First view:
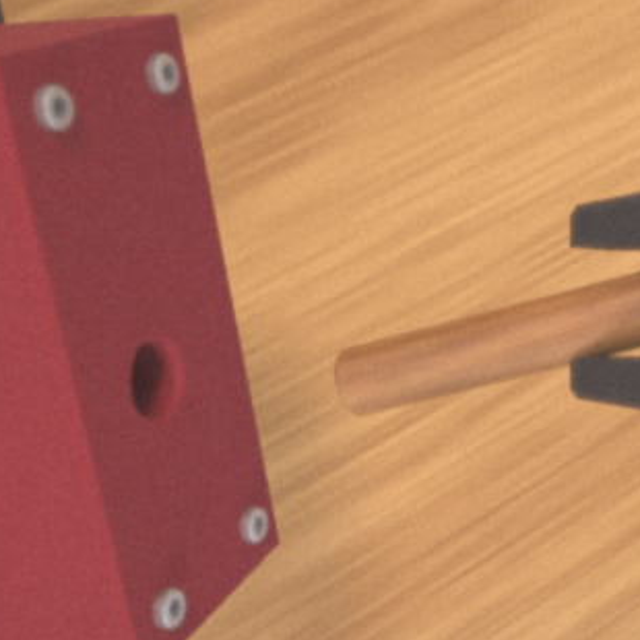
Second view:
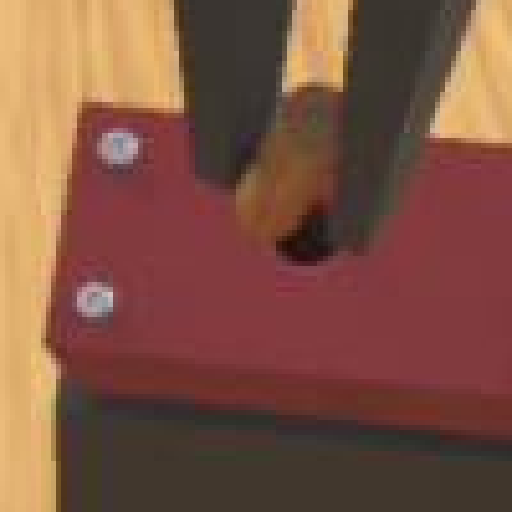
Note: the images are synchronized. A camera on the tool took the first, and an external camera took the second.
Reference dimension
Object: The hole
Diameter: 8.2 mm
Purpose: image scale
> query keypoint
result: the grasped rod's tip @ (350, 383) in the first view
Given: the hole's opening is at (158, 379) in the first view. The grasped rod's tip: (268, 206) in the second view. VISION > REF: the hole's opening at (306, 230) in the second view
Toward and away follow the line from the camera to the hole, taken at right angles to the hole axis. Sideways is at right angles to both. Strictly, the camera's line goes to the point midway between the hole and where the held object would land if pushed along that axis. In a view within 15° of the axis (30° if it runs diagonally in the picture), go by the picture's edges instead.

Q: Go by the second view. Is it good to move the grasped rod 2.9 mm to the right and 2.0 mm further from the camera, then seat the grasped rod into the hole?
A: No. Swing the grasped rod's back end 9° to the left and 11° further from the camera, pivoting on its tip. Then make that move, and guide it straight in.
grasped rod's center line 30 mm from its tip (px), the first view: (625, 313)
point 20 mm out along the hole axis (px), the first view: (335, 381)
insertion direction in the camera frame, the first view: [-0.97, 0.00, 0.23]
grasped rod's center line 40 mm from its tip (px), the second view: (307, 134)
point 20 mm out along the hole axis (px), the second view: (286, 179)
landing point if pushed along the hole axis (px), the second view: (288, 256)
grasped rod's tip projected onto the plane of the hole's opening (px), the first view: (177, 381)
